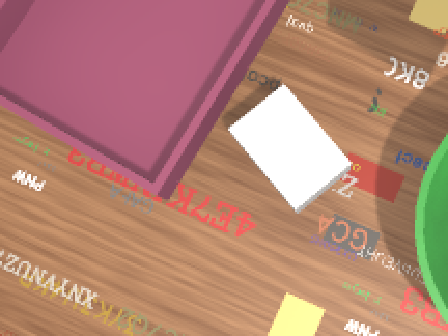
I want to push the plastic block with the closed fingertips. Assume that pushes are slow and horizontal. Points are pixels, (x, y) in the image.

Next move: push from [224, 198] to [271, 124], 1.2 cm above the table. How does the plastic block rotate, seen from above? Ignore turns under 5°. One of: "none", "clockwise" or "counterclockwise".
clockwise
